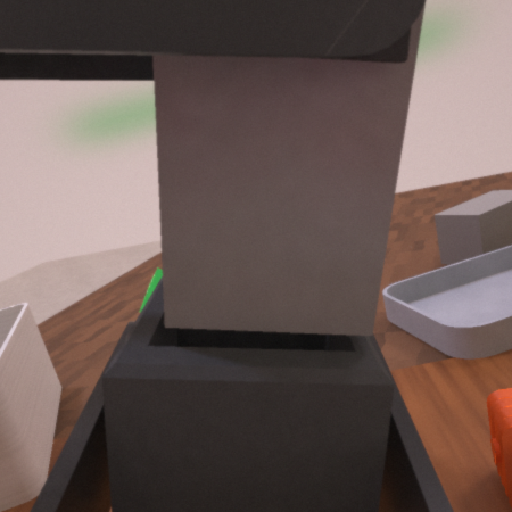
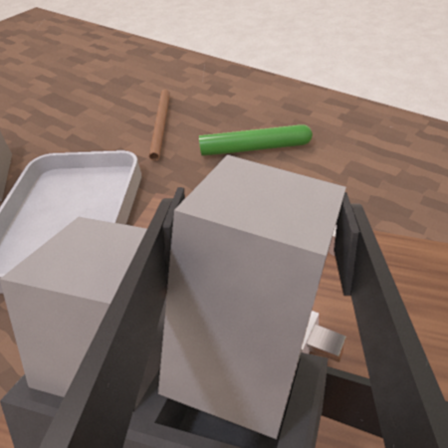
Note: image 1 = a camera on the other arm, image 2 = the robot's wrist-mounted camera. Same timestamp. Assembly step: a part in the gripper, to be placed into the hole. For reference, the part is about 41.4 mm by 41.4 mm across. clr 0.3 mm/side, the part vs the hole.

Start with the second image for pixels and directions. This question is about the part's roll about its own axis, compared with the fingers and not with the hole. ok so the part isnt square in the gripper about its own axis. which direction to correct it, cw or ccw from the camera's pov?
ccw
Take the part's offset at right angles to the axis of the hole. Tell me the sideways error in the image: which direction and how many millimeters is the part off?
Right, 1.2 mm
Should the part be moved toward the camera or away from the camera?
toward the camera
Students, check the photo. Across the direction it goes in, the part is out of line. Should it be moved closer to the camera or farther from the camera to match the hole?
Closer
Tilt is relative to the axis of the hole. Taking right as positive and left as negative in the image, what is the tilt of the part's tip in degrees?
-8°
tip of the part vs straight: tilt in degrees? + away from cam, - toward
+2°
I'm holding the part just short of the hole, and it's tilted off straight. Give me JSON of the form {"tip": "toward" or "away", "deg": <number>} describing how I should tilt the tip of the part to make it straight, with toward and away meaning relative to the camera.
{"tip": "toward", "deg": 2}
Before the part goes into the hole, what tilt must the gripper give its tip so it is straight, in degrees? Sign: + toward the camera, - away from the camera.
+2°
